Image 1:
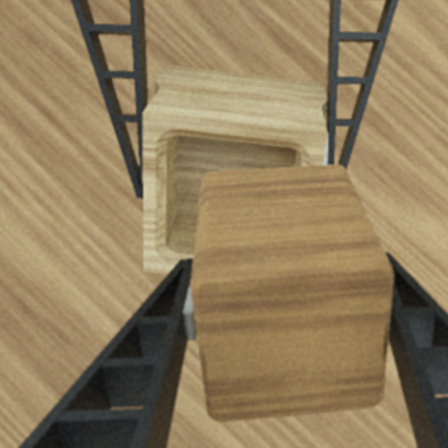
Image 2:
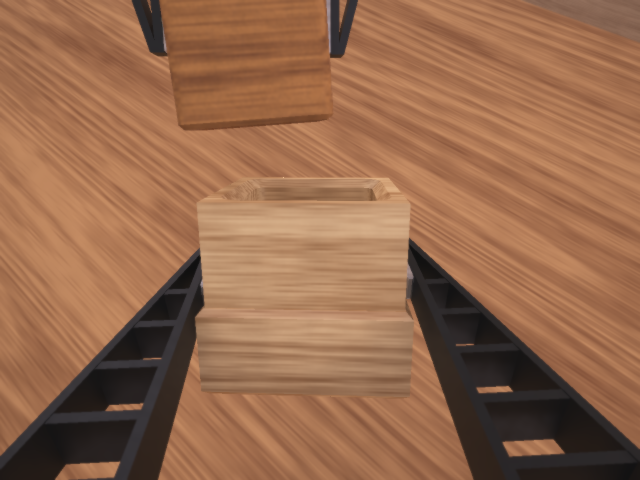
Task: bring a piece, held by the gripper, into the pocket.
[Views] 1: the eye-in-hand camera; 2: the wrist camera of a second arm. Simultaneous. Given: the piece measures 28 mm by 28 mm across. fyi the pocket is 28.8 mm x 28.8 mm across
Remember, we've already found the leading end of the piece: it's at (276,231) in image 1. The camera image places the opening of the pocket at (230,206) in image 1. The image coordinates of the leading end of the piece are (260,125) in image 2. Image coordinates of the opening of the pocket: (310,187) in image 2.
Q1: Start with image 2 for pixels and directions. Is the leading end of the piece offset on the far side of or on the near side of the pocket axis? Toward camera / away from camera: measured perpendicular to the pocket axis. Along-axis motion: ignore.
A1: near side

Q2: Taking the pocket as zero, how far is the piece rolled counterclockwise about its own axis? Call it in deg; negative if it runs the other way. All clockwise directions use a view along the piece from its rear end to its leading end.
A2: 8

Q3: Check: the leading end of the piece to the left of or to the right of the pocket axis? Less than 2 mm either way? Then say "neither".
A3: left

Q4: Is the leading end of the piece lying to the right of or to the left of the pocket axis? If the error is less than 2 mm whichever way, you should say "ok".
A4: left

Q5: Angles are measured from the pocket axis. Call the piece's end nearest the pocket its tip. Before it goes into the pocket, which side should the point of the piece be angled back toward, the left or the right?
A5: It should be angled back toward the left.

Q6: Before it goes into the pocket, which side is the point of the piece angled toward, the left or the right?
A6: It's angled toward the right.
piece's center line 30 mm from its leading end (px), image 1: (291,322)
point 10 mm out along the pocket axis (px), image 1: (227,227)
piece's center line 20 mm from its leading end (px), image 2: (249,20)
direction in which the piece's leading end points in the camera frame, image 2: [0.08, 0.96, 0.25]
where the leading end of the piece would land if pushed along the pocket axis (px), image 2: (262,188)
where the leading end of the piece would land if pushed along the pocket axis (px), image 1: (276,203)
